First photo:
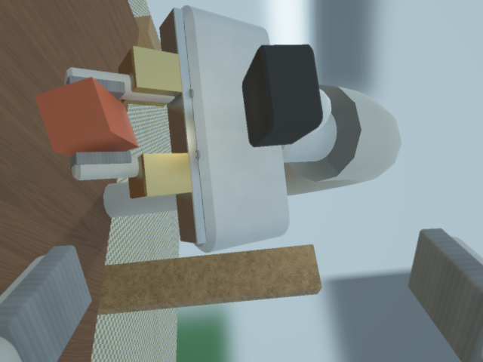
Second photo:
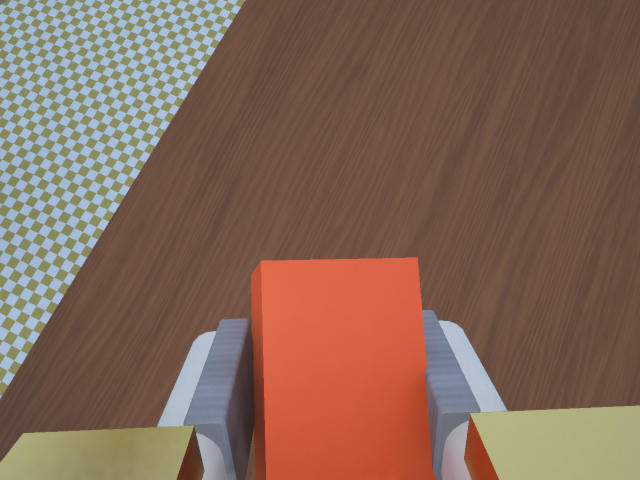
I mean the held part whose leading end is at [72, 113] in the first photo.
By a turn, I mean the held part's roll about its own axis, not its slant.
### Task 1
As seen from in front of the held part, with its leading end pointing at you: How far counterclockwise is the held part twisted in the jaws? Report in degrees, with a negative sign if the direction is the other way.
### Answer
+14

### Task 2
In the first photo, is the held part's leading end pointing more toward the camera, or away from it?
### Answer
Toward

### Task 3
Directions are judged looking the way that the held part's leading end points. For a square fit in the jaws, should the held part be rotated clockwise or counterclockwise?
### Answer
Counterclockwise

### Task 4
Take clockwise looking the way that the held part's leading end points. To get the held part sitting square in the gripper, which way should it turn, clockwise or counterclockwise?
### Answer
Counterclockwise
